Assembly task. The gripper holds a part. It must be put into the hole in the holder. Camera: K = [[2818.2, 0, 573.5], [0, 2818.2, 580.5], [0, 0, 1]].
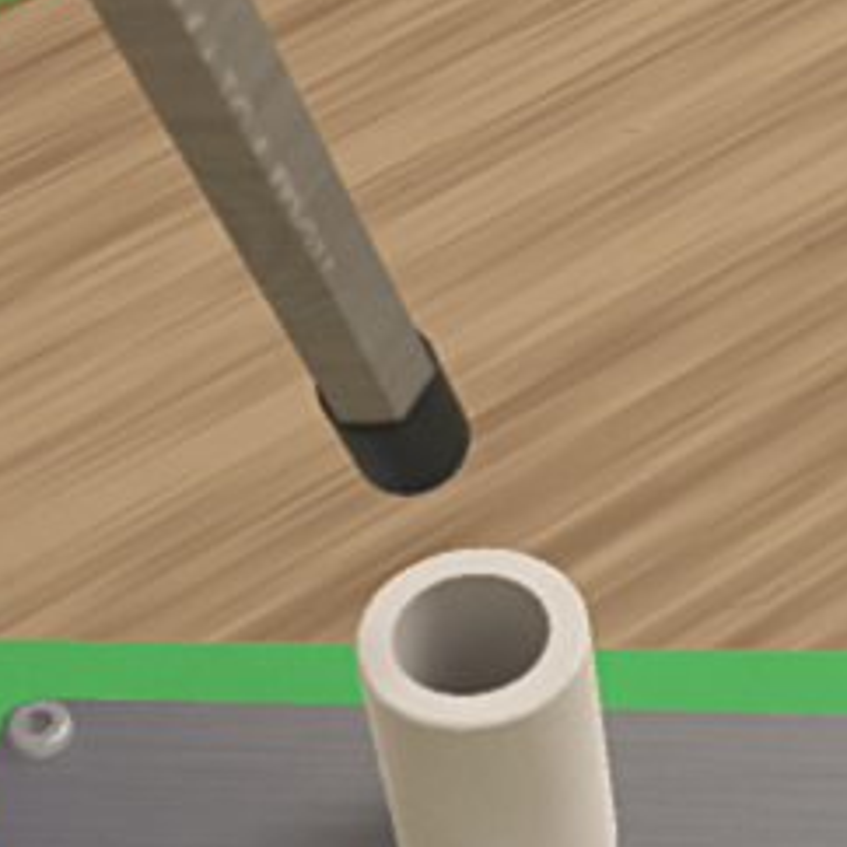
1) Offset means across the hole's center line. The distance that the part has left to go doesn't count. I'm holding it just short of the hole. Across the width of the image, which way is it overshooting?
To the left.

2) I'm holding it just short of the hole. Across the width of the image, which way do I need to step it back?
To the right.

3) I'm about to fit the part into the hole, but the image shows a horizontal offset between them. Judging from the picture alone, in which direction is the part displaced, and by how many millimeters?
Left, 2 mm.

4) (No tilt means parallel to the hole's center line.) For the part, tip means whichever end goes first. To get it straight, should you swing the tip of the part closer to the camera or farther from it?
closer

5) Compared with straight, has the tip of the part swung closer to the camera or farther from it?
farther

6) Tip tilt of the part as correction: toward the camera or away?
As correction, the tip should be tilted 18° toward the camera.

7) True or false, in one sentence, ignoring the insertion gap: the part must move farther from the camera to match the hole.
False, it must not move farther from the camera.

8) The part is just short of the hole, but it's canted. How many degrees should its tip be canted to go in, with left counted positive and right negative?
+8°

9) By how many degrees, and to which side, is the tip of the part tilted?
8° to the right

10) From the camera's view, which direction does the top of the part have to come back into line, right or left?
Right
